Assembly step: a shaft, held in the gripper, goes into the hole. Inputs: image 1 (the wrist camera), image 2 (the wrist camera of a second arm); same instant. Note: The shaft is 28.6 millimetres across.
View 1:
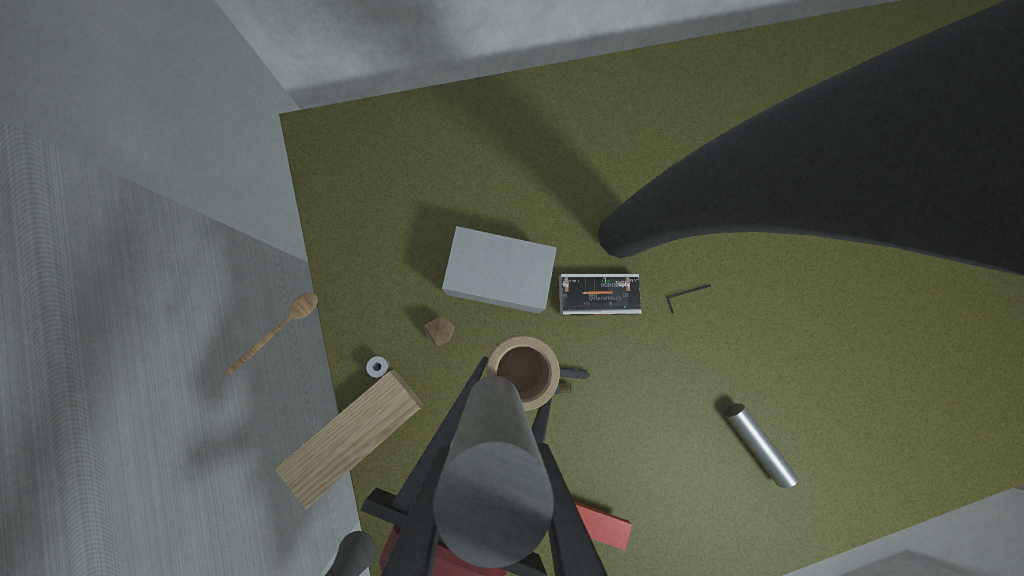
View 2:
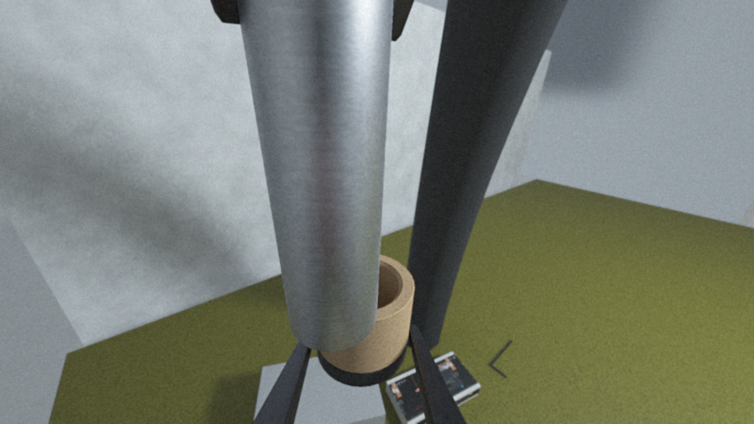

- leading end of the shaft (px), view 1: (494, 401)
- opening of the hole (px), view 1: (523, 373)
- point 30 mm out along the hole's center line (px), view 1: (529, 379)
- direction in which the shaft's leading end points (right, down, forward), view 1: [-0.05, 0.09, 0.99]
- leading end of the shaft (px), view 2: (334, 312)
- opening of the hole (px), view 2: (363, 280)
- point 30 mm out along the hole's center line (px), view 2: (364, 215)
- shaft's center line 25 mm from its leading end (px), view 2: (331, 251)
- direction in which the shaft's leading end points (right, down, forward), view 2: [-0.04, 0.89, 0.46]
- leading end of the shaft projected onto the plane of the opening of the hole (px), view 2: (334, 320)
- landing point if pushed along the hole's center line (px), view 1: (493, 400)

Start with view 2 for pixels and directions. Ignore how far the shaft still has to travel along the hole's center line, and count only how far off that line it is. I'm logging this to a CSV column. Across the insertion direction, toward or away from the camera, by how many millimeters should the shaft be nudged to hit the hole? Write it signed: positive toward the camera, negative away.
-20

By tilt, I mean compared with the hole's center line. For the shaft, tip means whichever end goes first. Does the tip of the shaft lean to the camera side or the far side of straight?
It leans to the far side, by 2°.

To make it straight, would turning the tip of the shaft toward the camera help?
Yes

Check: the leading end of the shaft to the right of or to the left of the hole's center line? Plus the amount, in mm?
11 mm left

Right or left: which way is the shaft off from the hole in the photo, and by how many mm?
Left, 11 mm
